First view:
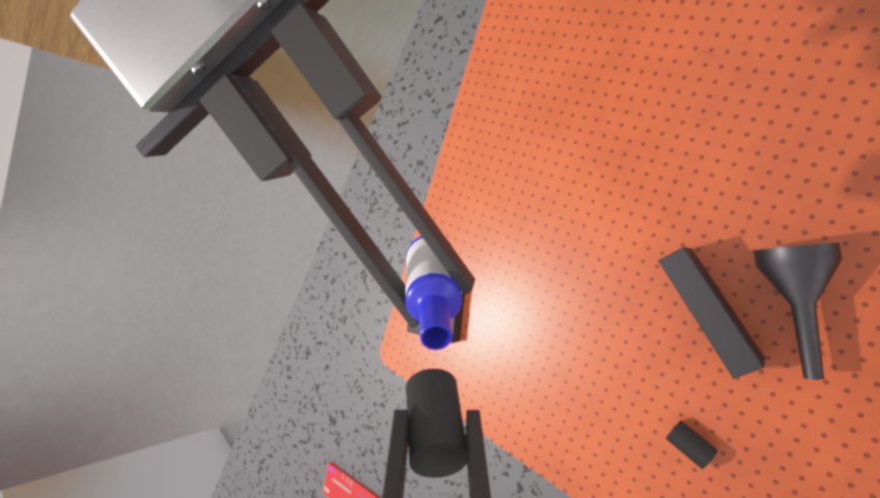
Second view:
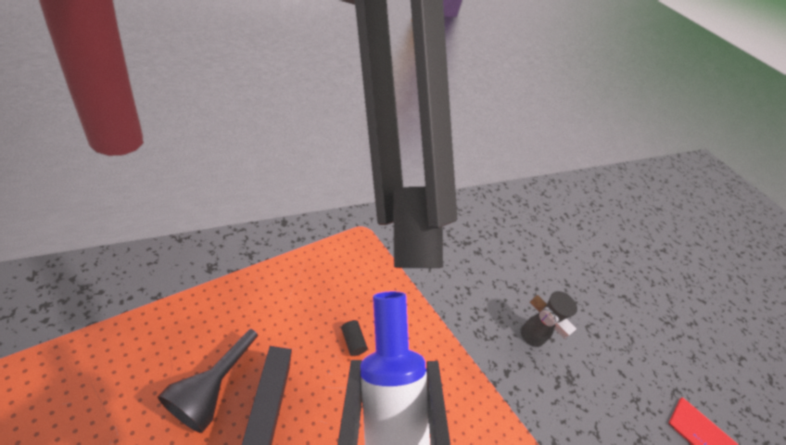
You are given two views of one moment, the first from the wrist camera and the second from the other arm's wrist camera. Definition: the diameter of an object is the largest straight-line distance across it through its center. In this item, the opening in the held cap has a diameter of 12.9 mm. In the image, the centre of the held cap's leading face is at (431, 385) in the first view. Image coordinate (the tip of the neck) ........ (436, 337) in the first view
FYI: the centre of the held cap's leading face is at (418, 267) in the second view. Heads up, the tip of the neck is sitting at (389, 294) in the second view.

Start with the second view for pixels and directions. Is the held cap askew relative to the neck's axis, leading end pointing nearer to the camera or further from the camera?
nearer
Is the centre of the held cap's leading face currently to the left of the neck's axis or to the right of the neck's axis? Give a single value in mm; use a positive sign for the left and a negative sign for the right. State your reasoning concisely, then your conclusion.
Leading end at (418, 267), neck at (389, 294)
Gap along the axis ≈ 6.6 mm
Pushed straight on, it lands at (419, 286)
Its miss has a component of 30.4 px to the right
Scale that way ≈ 2.93 px/mm
Offset = 30.4 / 2.93 = 10.4 mm
Answer: -10.4
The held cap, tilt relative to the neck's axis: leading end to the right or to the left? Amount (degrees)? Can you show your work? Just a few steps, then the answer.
Leading end at (418, 267)
20 mm back along its center line: (417, 211)
If it were straight, that would be at (415, 211)
The difference has a component of 2.6 px to the right
At about 2.83 px/mm, that's 2.6 / 2.83 = 0.9 mm
Its rear end leans asin(0.9 / 20) = 3° that way, so its leading end points to the left
Answer: left, 3 degrees
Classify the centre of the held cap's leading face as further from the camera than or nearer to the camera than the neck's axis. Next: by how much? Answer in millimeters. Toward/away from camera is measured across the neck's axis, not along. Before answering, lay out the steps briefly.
The second view: leading end at (418, 267), neck at (389, 294)
The first view: leading end at (431, 385), neck at (436, 337)
Let g be the gap along the axis, d the offset away from the second view's camera, and s the offset to the right in the second view
s ≈ 10.3 mm
In the second view it looks 8.8 mm out along the axis: 0.97 g + 0.23 d - 0.01 s = 8.8
In the first view it looks -2.7 mm across the axis (right is positive): 0.56 d - 0.83 s = -2.7
Solving: g = 6.7 mm, d = 10.4 mm
Answer: further, 10.4 mm
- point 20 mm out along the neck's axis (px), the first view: (438, 378)
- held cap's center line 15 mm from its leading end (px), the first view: (435, 423)
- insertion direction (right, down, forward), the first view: [-0.04, -0.43, 0.90]
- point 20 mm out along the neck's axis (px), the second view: (386, 234)
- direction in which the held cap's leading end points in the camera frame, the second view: [0.00, 1.00, -0.09]
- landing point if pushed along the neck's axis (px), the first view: (430, 371)
